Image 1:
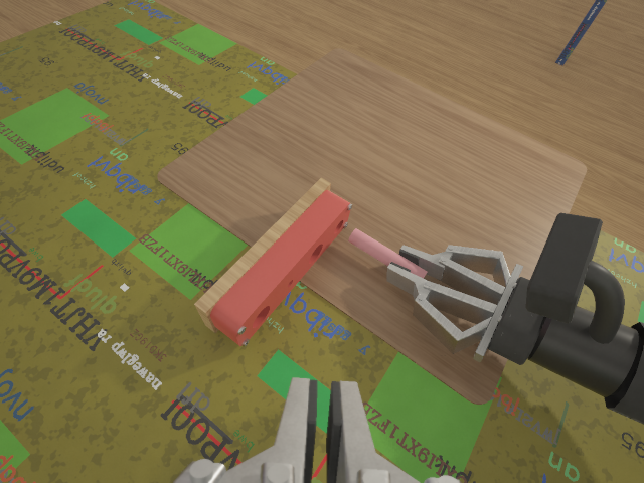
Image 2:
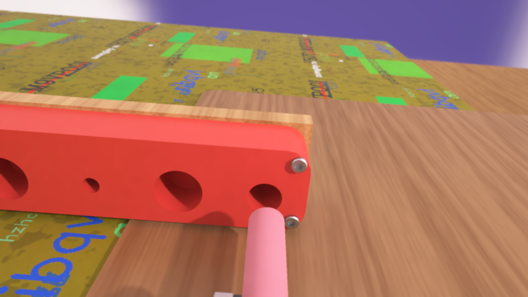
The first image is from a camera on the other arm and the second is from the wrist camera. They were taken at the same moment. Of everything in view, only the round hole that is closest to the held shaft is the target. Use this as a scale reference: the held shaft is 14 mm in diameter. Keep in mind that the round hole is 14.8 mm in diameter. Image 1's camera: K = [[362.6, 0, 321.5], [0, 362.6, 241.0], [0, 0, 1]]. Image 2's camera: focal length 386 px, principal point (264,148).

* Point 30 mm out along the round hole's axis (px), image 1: (366,243)
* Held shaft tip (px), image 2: (266,222)
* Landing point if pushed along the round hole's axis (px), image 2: (267,201)
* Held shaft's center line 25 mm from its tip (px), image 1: (375,249)
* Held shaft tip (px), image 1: (352,235)
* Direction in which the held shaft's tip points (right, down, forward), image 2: [0.02, -0.44, 0.90]
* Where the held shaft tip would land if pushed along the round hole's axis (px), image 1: (339,227)

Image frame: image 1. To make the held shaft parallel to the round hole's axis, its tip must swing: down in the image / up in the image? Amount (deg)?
0°

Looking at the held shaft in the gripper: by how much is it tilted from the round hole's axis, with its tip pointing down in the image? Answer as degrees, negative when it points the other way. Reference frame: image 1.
0

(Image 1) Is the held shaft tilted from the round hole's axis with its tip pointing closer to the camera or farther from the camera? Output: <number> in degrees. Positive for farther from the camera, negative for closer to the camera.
0
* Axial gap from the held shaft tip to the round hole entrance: 14.6 mm
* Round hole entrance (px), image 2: (264,198)
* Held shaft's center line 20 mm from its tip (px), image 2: (265,257)
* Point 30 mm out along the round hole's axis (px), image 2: (262,245)
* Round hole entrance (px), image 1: (338,227)

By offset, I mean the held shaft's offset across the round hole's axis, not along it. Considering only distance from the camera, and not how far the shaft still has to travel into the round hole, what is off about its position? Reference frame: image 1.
It is too far from the camera

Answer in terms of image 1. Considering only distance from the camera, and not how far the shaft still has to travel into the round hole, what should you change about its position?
Move it closer to the camera
